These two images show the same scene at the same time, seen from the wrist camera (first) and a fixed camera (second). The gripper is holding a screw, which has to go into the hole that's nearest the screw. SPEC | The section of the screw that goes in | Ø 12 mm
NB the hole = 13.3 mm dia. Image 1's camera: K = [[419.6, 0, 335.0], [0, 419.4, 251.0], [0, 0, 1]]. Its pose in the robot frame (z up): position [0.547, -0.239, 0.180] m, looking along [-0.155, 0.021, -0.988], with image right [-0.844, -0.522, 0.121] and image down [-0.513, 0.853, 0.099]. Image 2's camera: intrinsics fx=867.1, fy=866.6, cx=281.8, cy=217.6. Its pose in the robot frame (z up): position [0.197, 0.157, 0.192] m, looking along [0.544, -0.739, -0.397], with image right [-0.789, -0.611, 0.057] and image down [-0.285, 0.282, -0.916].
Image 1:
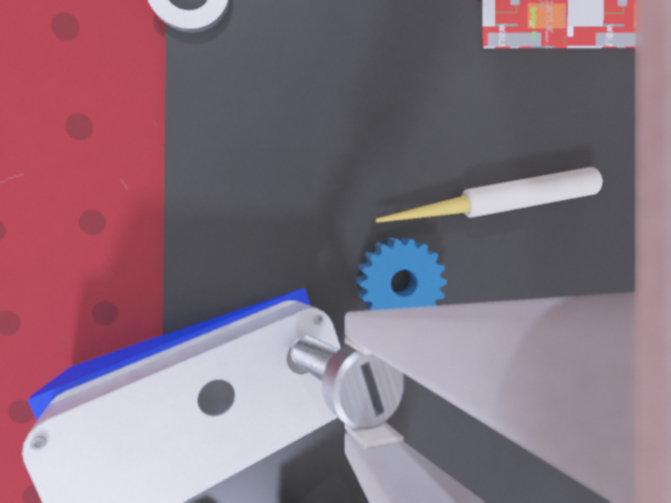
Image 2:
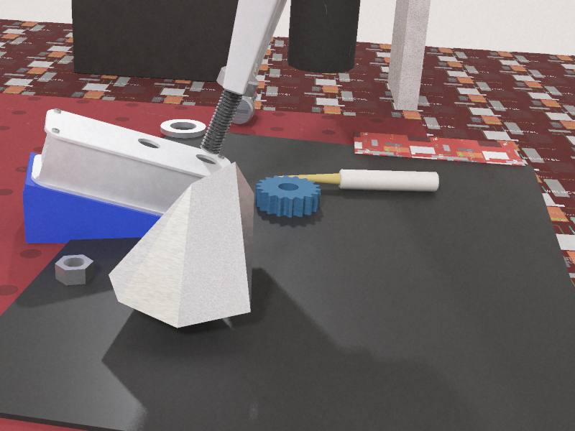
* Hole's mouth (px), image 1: (303, 357)
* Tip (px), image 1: (305, 350)
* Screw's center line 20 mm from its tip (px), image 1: (328, 363)
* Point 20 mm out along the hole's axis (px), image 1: (321, 370)
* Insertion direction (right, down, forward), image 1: [-0.39, 0.00, 0.92]
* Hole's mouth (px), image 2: (206, 159)
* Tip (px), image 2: (209, 150)
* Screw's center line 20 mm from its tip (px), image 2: (222, 119)
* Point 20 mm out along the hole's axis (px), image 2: (217, 127)
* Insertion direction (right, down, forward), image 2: [-0.34, 0.88, 0.32]
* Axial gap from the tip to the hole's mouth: 4 mm
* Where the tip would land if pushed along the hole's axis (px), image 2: (206, 157)
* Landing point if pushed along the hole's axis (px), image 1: (301, 348)
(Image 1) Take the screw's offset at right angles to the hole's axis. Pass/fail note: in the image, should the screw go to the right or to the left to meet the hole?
To the right
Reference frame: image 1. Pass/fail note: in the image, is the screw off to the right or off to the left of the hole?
Off to the left
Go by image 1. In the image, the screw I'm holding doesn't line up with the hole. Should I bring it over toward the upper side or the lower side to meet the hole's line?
lower
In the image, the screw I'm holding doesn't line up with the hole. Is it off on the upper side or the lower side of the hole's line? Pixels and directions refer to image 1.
upper
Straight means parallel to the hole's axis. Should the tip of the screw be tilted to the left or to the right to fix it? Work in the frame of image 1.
The tip should be tilted to the right.
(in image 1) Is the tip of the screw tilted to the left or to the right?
The tip is tilted to the left.
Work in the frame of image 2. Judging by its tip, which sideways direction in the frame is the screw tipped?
Left
